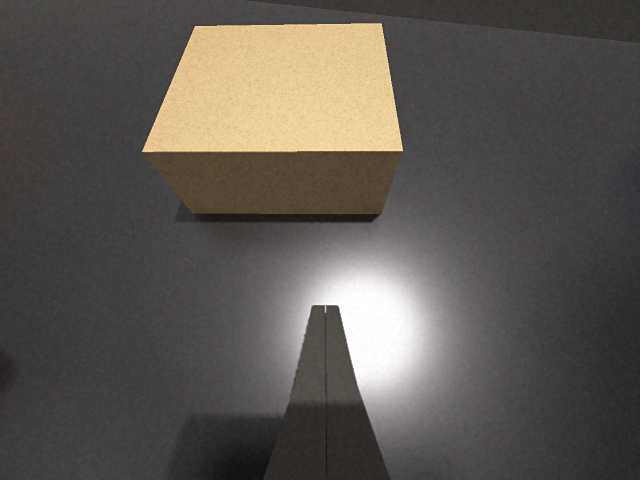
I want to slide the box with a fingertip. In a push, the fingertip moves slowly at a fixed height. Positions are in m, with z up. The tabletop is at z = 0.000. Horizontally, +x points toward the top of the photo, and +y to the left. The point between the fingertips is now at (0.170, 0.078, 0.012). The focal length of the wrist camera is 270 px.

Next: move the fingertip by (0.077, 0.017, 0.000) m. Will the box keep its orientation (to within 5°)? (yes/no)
yes
